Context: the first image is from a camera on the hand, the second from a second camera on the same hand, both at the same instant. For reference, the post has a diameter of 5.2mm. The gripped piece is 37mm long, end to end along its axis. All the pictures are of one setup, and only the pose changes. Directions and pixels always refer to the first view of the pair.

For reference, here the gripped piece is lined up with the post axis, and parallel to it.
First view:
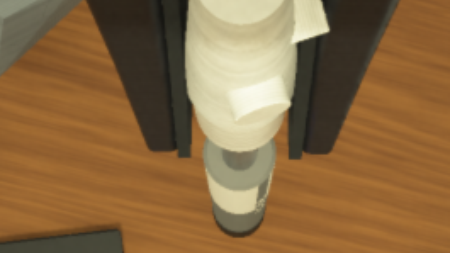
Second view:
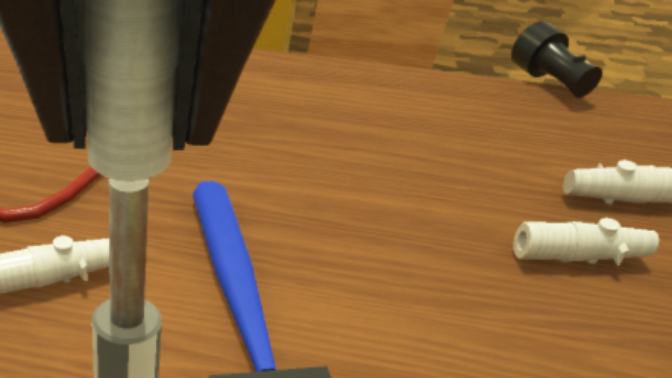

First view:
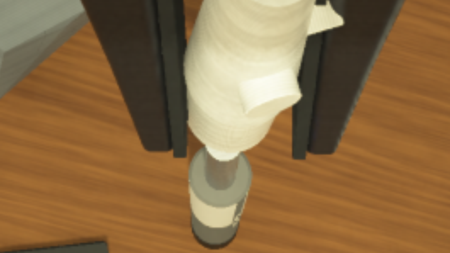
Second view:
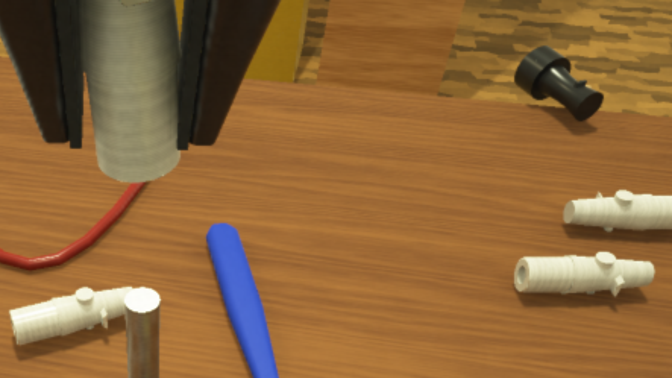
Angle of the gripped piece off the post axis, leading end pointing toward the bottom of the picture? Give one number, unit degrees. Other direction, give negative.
1

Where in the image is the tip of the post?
x=224, y=141

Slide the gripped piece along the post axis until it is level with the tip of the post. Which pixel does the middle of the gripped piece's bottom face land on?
x=224, y=150

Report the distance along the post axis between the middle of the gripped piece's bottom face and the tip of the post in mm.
22.5 mm
